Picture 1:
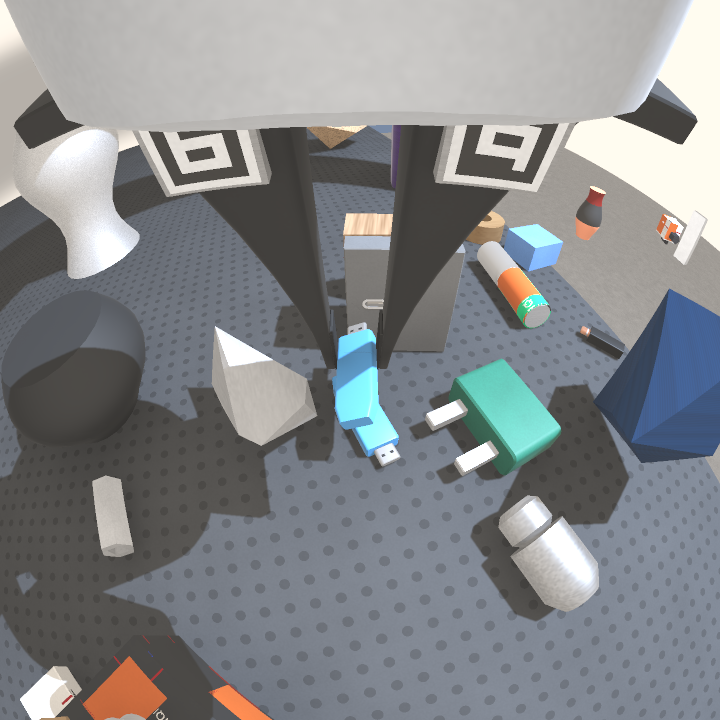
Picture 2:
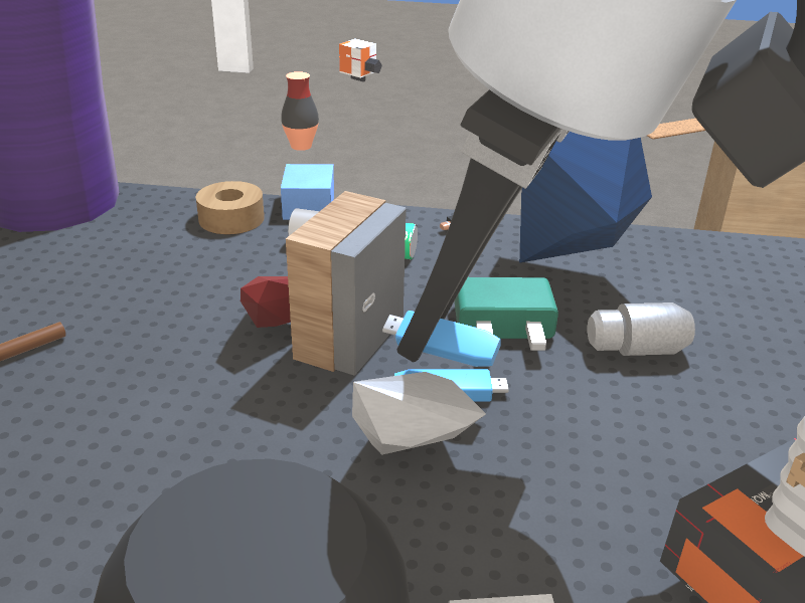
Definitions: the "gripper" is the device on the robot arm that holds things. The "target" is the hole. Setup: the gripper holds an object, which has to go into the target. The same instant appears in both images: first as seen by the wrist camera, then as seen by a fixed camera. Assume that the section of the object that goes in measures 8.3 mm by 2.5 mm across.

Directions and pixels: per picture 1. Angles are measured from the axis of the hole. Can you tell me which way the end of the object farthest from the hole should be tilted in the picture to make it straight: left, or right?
Left
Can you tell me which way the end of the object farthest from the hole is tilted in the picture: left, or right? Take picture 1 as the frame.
Right
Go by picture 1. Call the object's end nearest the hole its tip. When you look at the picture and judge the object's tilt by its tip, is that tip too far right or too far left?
The tip is too far left.
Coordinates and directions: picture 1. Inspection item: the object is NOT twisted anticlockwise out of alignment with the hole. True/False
False
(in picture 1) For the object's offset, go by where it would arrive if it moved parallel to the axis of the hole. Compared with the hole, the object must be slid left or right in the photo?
Right
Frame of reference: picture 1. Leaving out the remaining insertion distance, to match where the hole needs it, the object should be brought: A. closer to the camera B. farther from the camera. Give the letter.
A
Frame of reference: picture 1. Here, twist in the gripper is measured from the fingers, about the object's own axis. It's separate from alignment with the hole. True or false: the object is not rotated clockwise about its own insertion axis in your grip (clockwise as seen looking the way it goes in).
True
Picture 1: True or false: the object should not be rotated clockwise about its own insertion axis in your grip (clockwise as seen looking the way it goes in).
False
